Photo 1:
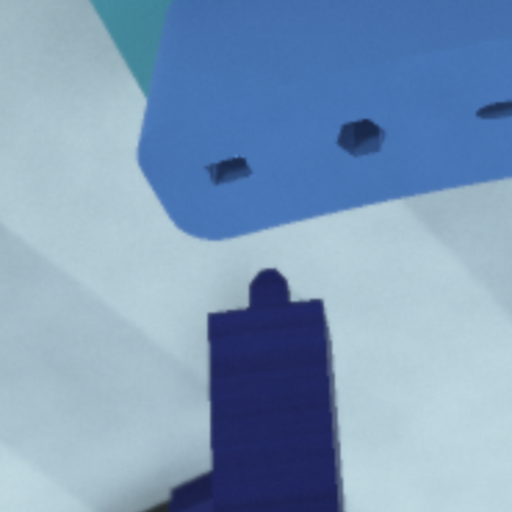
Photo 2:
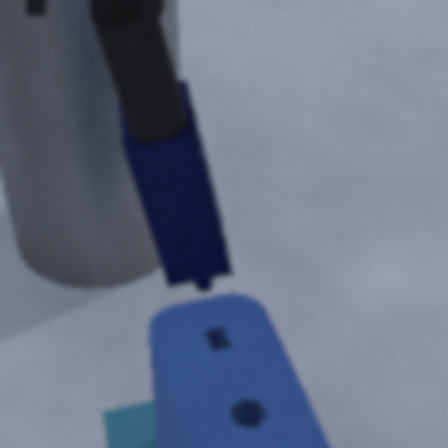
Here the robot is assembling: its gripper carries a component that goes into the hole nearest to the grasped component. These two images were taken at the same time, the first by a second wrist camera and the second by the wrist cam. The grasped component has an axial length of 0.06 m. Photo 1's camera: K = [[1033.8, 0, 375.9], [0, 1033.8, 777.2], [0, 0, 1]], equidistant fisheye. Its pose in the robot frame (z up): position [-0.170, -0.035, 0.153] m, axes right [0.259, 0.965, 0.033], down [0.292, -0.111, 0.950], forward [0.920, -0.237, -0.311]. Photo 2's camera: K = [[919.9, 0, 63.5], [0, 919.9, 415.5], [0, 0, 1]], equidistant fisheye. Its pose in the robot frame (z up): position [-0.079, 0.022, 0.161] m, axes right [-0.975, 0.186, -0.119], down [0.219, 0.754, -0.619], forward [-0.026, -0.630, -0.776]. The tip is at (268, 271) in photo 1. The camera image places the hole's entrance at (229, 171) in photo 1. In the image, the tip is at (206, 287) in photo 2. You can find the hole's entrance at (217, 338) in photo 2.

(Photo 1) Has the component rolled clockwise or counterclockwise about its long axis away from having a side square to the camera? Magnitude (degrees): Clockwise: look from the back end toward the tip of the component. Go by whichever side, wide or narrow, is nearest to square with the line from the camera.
Counterclockwise, 7°

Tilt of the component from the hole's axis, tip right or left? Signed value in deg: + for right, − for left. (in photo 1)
-4

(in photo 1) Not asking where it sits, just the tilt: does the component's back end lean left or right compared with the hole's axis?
Right

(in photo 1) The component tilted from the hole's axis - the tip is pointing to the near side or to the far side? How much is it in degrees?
Near side, 10°

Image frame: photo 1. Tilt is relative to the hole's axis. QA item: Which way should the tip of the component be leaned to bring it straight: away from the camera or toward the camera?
The tip should be leaned 10° away from the camera.

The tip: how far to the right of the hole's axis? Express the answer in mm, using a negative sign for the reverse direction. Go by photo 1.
+4.7

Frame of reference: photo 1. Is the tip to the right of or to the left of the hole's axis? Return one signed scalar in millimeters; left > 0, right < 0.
-4.7

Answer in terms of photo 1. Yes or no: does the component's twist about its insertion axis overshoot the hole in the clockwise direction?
Yes

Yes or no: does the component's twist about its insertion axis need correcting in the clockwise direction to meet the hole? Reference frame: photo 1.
No

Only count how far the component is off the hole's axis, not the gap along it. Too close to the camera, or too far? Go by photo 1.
Too far.

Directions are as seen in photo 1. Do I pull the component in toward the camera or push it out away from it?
Pull it in toward the camera, 1.1 mm.
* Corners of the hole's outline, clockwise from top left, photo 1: (205, 167), (243, 156), (252, 176), (215, 186)
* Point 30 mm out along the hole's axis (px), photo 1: (211, 382)
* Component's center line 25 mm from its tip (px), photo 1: (281, 502)
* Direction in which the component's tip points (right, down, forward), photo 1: [-0.08, -0.99, 0.13]
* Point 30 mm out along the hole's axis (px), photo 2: (217, 169)
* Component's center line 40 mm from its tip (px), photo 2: (128, 23)
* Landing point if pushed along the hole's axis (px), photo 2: (206, 361)
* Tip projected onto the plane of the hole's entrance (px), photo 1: (273, 181)

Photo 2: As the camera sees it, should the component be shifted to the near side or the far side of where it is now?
the far side

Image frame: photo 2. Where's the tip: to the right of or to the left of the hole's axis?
Left

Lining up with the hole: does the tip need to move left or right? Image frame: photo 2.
Right
